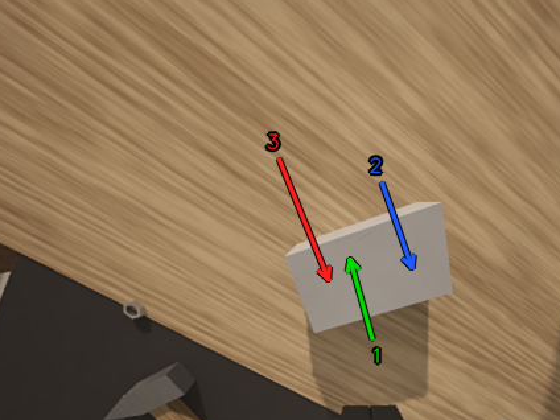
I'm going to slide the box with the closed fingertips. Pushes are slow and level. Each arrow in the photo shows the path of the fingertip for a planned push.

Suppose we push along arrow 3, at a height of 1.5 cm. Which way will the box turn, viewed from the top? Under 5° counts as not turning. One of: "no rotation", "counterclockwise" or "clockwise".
counterclockwise
